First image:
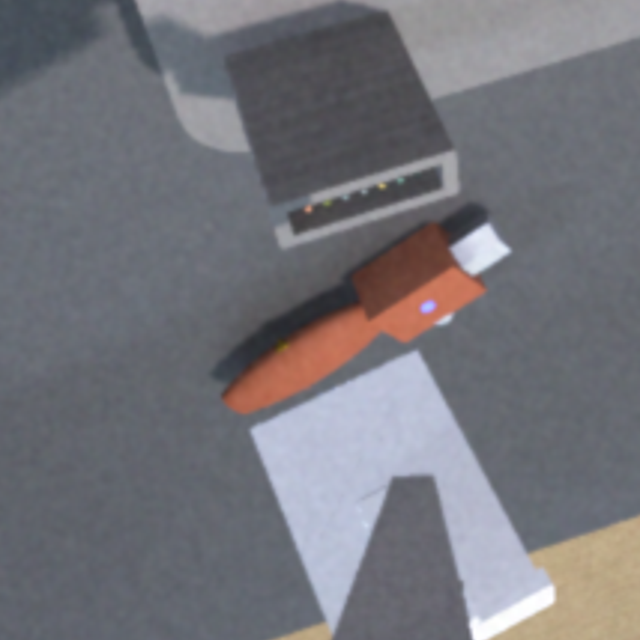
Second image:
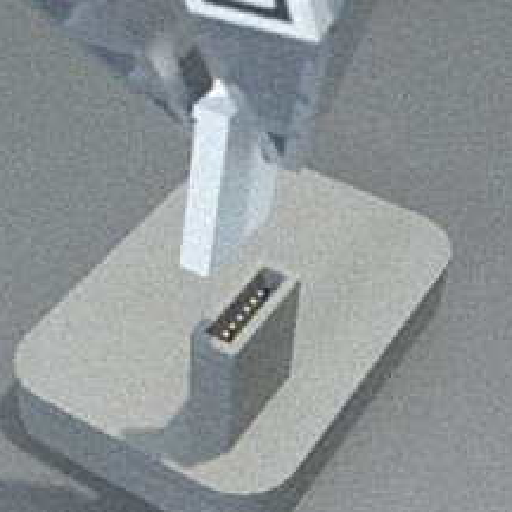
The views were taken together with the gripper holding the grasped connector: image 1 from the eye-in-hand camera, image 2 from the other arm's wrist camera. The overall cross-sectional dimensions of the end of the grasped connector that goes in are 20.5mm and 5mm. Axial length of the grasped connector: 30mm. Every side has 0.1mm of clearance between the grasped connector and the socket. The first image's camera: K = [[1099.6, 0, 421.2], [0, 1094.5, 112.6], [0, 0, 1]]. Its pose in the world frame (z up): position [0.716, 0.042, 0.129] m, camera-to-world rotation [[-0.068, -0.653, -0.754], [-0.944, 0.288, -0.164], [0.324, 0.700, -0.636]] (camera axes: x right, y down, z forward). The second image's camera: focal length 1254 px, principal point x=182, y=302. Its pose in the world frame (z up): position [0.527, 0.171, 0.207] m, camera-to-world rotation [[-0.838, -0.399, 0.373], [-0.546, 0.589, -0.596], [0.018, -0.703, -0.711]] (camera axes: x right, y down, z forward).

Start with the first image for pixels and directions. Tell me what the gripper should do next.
Swing the grasped connector's tail end 7 degrees left, pivoting on its leading end. Move the grasped connector 11.4 mm right. Then push it straight in.
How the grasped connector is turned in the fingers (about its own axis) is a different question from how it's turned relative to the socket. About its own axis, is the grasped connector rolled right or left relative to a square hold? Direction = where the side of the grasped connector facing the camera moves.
left
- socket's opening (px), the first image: x=367, y=200
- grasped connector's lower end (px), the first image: x=337, y=396
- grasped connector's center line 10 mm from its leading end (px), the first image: x=372, y=472
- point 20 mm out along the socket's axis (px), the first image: x=417, y=327
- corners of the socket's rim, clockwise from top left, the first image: x=286, y=212, x=441, y=164, x=444, y=188, x=293, y=236
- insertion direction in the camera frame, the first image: [-0.32, -0.70, 0.64]
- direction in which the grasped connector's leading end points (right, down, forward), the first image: [-0.43, -0.67, 0.60]
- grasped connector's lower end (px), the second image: x=225, y=241
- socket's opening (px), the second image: x=247, y=303
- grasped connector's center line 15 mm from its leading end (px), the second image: x=236, y=164
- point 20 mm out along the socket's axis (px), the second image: x=253, y=221
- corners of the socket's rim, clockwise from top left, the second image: x=263, y=265, x=288, y=276, x=229, y=344, x=204, y=332
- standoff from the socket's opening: 24.6 mm
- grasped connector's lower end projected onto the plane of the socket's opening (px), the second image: x=219, y=343
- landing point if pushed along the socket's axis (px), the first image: x=284, y=231
